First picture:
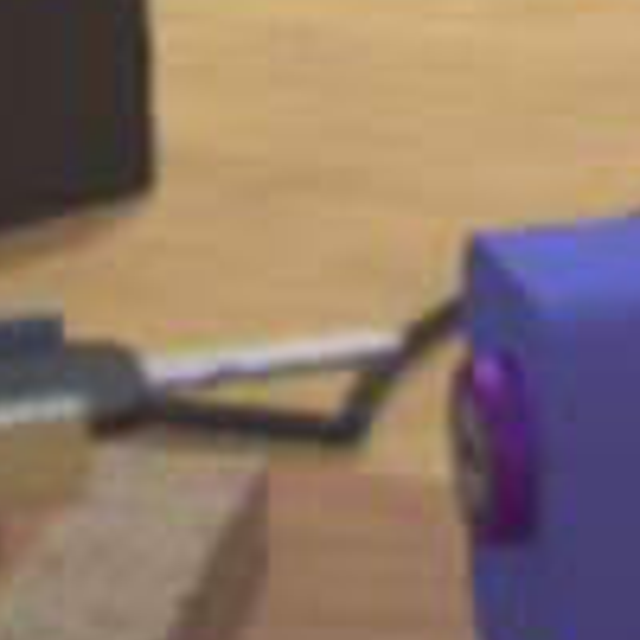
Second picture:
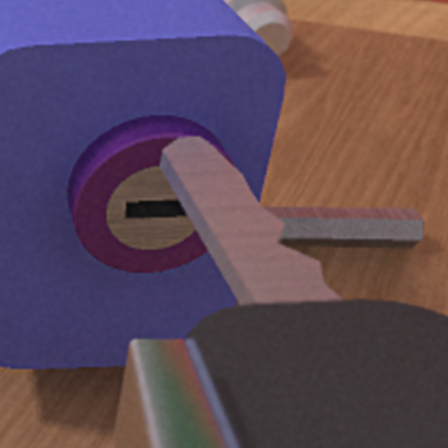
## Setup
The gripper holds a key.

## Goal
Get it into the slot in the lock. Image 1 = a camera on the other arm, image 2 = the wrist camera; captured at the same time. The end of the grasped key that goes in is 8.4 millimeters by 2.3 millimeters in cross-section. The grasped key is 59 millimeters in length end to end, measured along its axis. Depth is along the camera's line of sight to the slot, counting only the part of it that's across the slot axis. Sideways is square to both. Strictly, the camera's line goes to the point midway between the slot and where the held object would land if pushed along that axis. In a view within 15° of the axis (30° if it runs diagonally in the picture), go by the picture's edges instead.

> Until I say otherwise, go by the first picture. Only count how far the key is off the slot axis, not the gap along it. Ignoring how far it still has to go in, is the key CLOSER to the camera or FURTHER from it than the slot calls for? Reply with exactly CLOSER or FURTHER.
CLOSER

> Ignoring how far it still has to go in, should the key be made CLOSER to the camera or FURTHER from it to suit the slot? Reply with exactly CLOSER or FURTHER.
FURTHER

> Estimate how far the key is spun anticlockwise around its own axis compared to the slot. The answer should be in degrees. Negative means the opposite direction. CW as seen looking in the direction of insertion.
-2

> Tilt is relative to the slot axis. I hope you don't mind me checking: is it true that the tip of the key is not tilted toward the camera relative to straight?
Yes

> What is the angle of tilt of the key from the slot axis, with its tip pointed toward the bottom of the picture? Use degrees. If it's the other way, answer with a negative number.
-1

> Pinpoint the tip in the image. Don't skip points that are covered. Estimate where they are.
(400, 347)

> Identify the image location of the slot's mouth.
(470, 452)

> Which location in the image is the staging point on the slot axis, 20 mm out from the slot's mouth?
(316, 472)

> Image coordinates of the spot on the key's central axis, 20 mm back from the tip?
(244, 367)

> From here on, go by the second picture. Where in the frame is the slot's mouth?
(157, 208)

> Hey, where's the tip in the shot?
(188, 145)

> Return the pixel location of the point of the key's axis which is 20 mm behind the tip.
(249, 236)

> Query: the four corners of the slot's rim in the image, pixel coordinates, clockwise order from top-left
(126, 201), (190, 198), (187, 216), (124, 219)

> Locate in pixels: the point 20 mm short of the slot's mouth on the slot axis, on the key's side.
(196, 296)

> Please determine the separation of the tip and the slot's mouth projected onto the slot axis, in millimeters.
9

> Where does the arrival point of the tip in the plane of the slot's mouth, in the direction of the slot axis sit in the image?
(169, 114)

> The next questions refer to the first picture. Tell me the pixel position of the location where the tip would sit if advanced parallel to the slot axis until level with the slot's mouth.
(467, 339)
